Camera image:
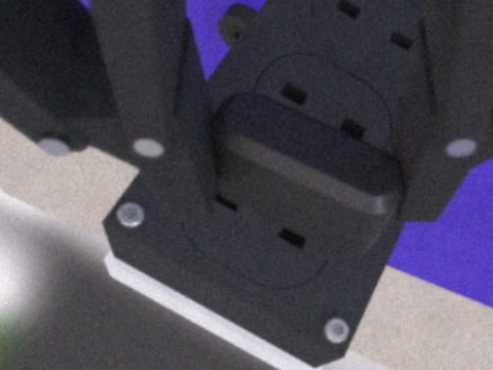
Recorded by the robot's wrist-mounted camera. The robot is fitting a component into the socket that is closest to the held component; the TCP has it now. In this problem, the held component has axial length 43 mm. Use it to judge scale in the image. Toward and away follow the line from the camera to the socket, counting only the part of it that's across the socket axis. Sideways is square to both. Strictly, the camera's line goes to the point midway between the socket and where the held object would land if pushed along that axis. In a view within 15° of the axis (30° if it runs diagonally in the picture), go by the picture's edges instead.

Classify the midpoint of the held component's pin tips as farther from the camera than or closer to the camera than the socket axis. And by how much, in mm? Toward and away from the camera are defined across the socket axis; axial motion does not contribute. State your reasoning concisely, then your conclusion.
Tip at (290, 235), socket at (261, 216)
Gap along the axis ≈ 9.9 mm
Pushed straight in, it lands at (282, 246)
Its miss has a component of 16.9 px closer to the camera
Scale that way ≈ 3.18 px/mm
Offset = 16.9 / 3.18 = 5.3 mm
Answer: 5.3 mm closer
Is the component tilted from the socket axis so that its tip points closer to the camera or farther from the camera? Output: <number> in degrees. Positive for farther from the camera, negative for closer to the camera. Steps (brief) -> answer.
If it were straight, the component would be seen about 23° from end-on
It's seen about 26° from end-on
Its tail end leans 26 - 23 = 3° farther from the camera, so its tip points closer to the camera
Answer: -3
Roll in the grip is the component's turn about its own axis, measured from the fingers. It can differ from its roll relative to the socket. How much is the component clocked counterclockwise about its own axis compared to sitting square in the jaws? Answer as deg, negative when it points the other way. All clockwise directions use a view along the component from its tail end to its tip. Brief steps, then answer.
Across its tip, its midline runs from (243, 213) to (337, 257)
Square in the fingers, that would run from (237, 232) to (341, 238)
So it's rolled about 25° clockwise
Answer: -25
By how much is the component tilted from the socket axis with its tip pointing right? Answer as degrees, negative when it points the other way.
8
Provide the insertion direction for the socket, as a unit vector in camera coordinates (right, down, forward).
[-0.24, 0.31, 0.92]
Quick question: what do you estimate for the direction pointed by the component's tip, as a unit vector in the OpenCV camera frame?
[-0.12, 0.40, 0.91]
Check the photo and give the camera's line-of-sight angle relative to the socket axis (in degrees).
23
